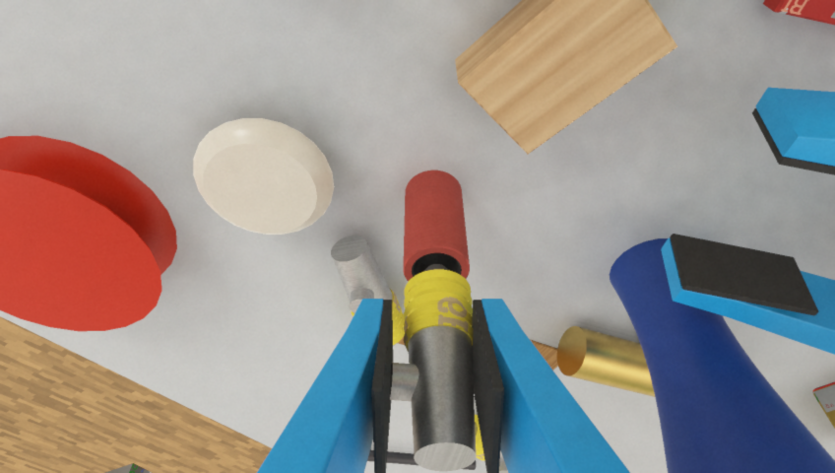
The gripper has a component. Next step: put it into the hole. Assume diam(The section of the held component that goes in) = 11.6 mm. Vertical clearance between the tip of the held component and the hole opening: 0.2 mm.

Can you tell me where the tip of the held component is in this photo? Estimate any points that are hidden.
[436, 271]
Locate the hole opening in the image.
[436, 270]
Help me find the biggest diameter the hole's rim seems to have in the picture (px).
46
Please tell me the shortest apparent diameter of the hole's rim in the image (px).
32
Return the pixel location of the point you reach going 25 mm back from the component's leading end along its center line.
[439, 345]
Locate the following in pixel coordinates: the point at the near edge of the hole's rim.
[435, 254]
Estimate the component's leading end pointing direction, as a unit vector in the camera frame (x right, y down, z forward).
[-0.01, -0.67, 0.74]
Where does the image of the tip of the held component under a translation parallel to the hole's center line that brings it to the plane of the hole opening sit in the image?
[436, 270]
